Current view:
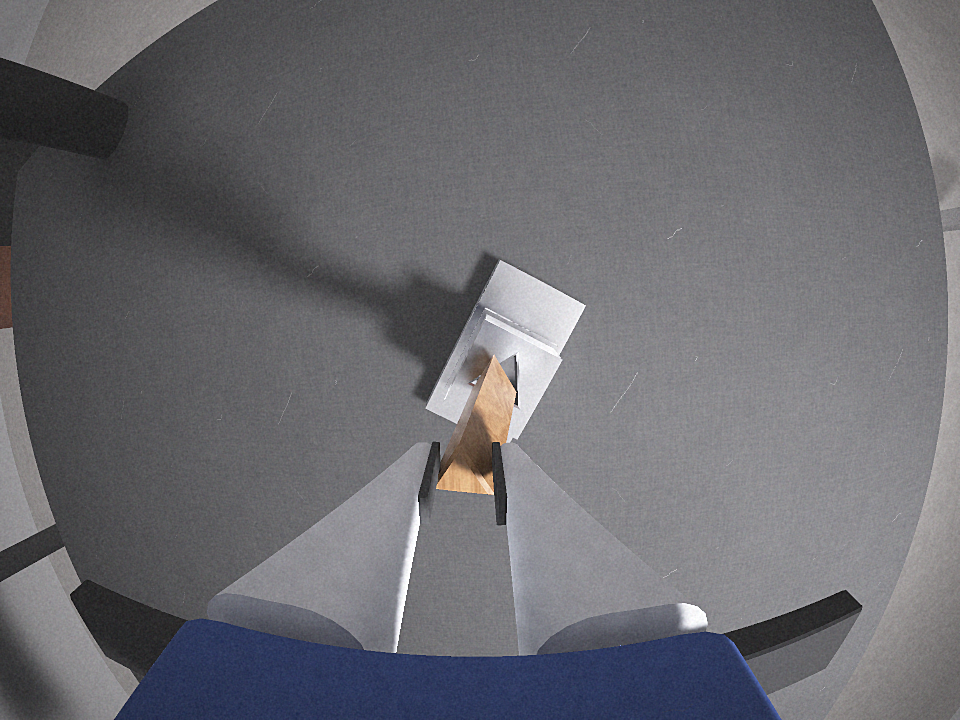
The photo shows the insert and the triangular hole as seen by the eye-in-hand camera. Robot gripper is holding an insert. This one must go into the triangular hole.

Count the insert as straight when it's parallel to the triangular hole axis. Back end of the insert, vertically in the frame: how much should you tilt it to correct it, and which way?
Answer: 9°, up
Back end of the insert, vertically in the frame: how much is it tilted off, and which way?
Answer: 9°, down
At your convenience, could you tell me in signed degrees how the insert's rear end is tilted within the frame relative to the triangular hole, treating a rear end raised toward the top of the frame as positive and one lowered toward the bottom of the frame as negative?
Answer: -9°
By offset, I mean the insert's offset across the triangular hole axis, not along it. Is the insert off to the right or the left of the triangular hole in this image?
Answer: The left
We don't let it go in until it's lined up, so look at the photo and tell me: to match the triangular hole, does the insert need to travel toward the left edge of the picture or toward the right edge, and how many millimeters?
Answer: Toward the right edge, 3.5 mm
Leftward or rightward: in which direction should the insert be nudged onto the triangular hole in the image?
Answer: Rightward
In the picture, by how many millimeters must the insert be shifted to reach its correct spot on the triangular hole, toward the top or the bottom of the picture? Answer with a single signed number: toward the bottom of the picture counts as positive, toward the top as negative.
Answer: +2.3 mm
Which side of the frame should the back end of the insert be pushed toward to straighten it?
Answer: Right
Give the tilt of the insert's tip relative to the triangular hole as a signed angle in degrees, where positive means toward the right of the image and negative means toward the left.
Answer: +7°
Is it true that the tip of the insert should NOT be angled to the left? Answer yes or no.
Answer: no
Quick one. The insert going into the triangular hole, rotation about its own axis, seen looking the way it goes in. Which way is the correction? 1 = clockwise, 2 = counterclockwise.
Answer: 1
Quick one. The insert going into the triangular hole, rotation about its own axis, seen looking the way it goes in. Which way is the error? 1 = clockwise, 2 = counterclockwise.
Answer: 2
